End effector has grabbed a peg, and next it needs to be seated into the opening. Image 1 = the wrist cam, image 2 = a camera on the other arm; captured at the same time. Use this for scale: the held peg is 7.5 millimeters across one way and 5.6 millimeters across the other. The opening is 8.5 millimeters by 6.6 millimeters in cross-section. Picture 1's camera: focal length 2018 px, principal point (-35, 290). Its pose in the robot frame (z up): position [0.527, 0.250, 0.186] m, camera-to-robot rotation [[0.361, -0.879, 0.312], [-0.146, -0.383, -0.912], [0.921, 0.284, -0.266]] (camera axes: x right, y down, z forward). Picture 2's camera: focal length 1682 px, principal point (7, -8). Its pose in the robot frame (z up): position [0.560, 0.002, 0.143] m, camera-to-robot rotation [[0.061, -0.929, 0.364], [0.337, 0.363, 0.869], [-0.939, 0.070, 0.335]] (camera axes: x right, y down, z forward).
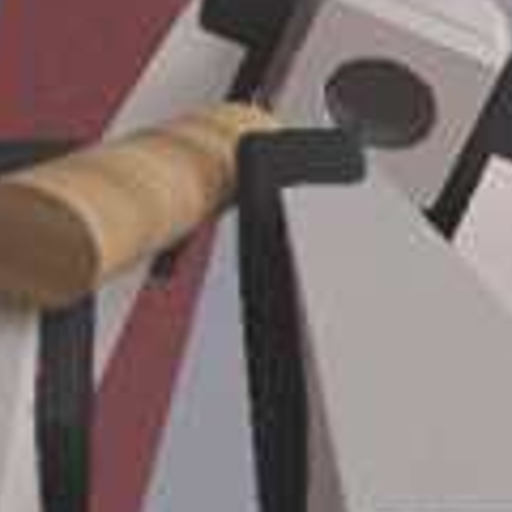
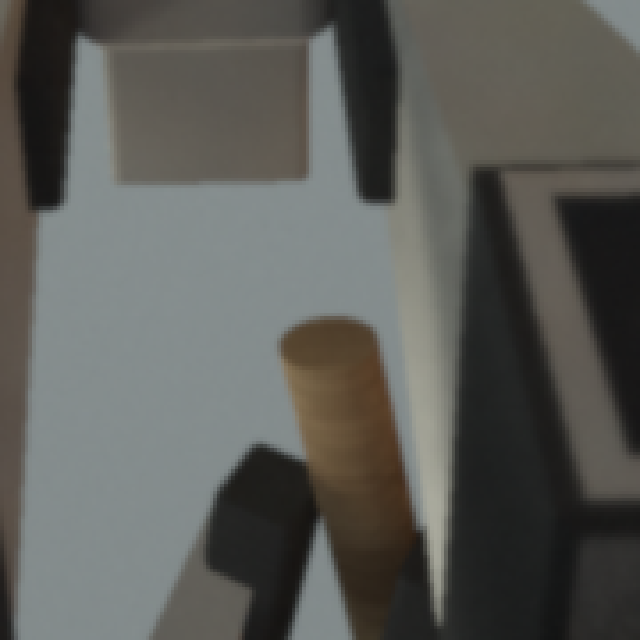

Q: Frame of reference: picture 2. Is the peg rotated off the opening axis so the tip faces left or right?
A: Left

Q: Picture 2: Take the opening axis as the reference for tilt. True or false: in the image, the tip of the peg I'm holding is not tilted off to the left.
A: False

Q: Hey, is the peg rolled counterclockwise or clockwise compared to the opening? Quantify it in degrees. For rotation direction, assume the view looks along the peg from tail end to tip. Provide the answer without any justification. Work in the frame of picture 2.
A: 6 degrees counterclockwise

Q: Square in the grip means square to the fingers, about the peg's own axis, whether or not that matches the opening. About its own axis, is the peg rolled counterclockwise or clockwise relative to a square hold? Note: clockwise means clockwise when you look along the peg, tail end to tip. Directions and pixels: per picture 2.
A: Clockwise

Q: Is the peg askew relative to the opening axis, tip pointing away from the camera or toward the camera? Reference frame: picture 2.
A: Toward

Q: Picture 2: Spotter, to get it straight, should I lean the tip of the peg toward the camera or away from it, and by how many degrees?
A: Away from the camera, 4°

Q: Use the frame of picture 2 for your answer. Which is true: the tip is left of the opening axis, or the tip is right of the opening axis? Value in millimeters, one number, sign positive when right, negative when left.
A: 8.4

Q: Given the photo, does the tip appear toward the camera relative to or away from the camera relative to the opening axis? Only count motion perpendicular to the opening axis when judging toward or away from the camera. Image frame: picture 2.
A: Toward

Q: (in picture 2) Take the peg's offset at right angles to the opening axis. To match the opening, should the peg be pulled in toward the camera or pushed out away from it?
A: Pushed out

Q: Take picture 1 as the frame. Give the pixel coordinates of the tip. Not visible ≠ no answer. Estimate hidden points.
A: (239, 146)

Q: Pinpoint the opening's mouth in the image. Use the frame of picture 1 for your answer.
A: (379, 104)

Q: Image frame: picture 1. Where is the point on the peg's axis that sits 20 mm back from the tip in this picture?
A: (165, 180)

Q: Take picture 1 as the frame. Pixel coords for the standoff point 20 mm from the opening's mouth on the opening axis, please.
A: (374, 166)

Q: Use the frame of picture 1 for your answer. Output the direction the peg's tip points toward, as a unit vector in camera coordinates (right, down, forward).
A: [0.34, -0.16, 0.93]

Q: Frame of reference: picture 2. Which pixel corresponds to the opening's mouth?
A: (208, 134)

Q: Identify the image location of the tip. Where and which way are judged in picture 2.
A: (328, 343)

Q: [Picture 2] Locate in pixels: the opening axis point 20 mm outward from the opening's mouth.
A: (216, 345)

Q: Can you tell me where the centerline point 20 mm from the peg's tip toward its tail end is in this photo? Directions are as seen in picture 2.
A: (368, 517)

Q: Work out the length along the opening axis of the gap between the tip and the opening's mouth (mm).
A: 17.2

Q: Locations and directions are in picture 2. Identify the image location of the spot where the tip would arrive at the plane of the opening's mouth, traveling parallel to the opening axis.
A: (328, 156)

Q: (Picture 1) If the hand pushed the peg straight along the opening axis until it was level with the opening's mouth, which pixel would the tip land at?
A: (257, 96)
